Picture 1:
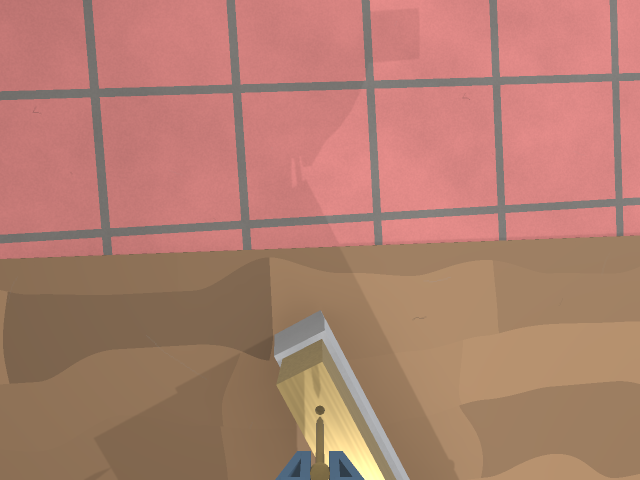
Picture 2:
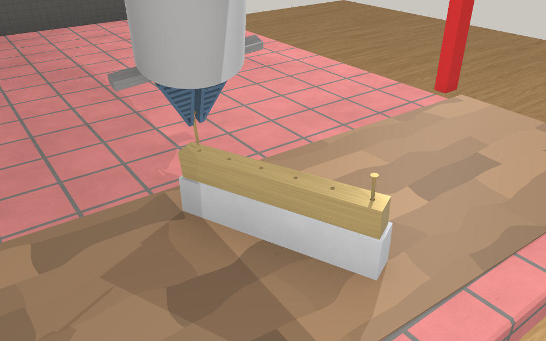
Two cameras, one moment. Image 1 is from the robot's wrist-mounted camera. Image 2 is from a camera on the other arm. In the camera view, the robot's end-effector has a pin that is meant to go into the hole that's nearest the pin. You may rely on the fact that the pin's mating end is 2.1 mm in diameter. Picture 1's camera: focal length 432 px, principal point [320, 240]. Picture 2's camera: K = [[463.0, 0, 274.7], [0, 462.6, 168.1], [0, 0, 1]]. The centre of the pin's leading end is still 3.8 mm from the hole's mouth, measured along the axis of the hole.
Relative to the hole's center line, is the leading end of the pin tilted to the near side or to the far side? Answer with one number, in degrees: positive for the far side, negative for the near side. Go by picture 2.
0
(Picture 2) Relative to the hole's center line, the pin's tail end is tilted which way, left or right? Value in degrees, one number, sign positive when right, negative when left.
0
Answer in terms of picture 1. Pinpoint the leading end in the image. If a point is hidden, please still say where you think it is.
[319, 416]
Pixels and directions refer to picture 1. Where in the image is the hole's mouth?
[319, 410]
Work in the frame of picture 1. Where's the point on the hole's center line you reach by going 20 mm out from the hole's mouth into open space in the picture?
[319, 449]
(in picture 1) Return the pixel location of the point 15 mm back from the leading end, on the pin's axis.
[319, 446]
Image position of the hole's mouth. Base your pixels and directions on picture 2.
[199, 150]
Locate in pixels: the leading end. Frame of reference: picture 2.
[198, 146]
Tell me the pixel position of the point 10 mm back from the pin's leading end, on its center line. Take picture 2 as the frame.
[196, 133]
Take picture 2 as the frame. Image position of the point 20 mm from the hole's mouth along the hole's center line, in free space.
[194, 125]
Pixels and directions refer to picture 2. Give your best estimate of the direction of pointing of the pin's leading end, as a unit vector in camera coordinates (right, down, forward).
[0.06, 0.82, 0.57]
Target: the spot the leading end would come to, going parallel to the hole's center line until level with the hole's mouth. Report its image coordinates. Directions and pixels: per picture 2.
[199, 150]
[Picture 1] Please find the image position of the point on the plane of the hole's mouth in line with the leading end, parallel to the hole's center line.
[319, 410]
